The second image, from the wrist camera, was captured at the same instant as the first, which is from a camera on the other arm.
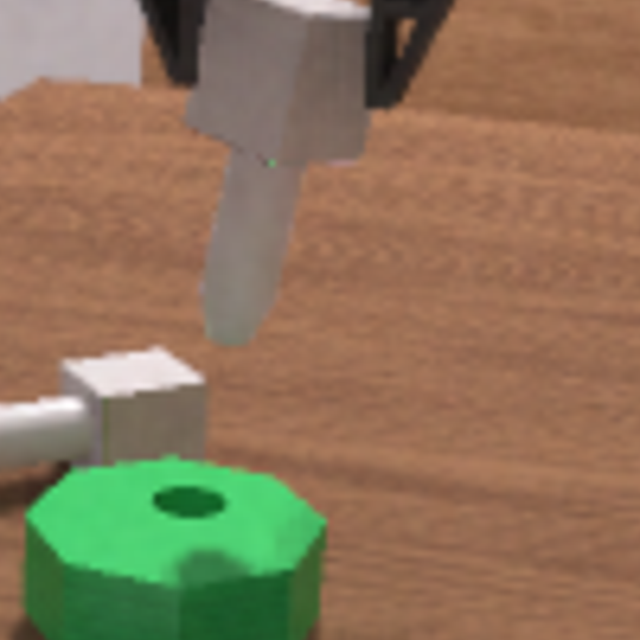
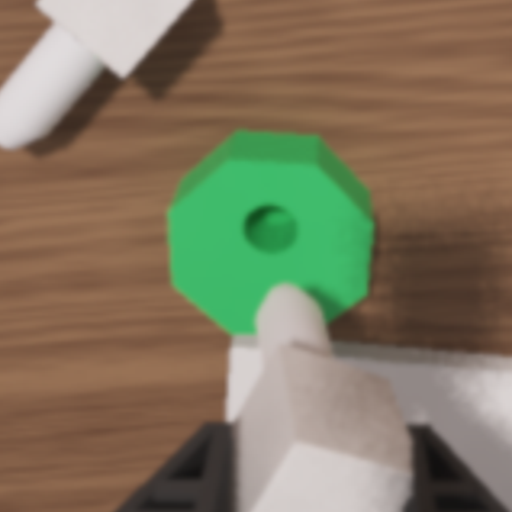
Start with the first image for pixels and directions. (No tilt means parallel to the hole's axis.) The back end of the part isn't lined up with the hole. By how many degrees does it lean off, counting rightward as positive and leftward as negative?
+9°

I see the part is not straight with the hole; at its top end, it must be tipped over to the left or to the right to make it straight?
It must be tipped to the left.

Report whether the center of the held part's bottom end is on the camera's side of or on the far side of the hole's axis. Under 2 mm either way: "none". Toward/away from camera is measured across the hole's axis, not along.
none

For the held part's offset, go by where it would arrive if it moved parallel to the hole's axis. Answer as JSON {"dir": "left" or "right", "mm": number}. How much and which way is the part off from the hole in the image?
{"dir": "right", "mm": 5.3}

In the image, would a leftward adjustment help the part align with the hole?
Yes

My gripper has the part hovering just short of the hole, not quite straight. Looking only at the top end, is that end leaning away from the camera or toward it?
Toward the camera.
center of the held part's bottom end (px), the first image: (227, 337)
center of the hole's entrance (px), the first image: (189, 502)
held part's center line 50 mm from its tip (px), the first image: (289, 66)
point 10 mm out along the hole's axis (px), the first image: (191, 452)
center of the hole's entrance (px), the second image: (270, 229)
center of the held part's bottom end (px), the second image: (285, 299)
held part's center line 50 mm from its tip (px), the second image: (317, 459)
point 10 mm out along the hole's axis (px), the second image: (267, 249)
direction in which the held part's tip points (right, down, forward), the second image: [-0.22, -0.51, 0.83]
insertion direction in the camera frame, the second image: [-0.06, -0.52, 0.85]
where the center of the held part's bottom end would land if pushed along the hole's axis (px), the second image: (292, 229)
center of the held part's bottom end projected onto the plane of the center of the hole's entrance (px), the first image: (217, 506)
